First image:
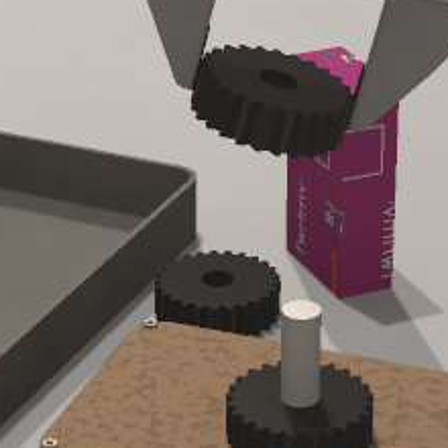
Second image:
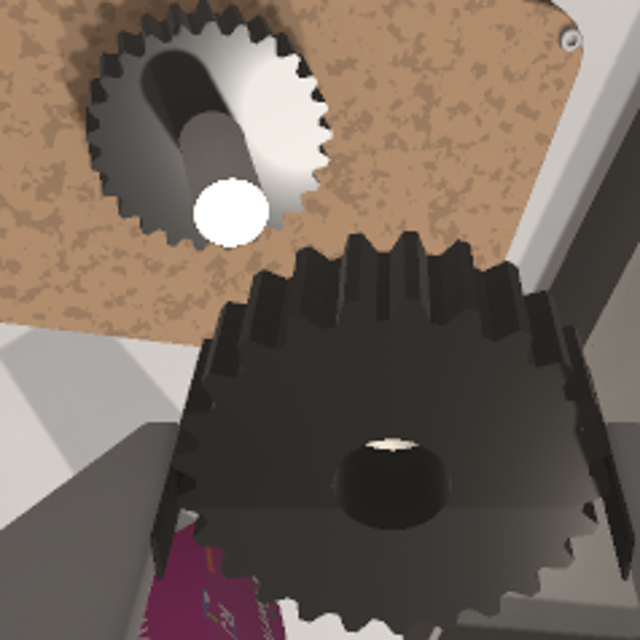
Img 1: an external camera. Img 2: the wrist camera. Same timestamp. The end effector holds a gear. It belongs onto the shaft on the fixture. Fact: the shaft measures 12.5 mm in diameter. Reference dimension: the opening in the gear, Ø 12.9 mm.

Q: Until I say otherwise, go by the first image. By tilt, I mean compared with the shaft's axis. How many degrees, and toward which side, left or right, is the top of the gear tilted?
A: 14 degrees, right
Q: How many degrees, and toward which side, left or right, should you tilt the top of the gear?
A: 14 degrees, left
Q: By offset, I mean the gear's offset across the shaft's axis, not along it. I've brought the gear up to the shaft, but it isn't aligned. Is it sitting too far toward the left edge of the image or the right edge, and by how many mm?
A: The left edge, 12 mm
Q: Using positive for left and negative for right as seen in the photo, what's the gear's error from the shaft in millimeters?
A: +12 mm
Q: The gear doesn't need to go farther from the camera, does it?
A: Yes, it does.
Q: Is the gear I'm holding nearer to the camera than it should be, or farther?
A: It's nearer than it should be.
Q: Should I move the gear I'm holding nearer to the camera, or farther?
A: I should move it farther.
